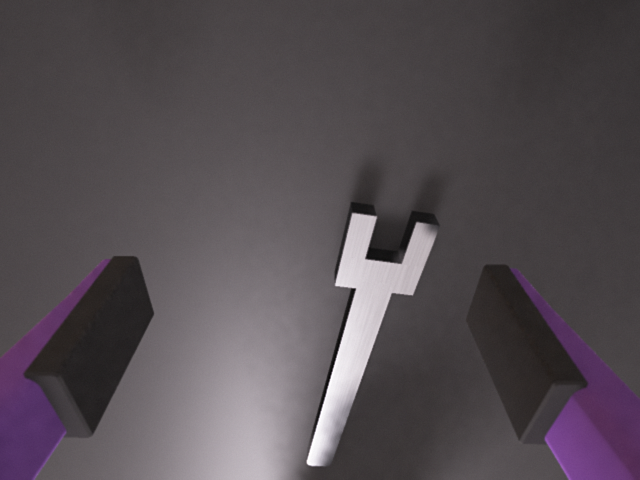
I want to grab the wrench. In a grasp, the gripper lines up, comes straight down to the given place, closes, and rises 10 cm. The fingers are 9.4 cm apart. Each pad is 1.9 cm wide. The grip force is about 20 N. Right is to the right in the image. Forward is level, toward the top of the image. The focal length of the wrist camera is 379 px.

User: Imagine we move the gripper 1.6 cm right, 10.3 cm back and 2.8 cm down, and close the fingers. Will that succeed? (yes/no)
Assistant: yes
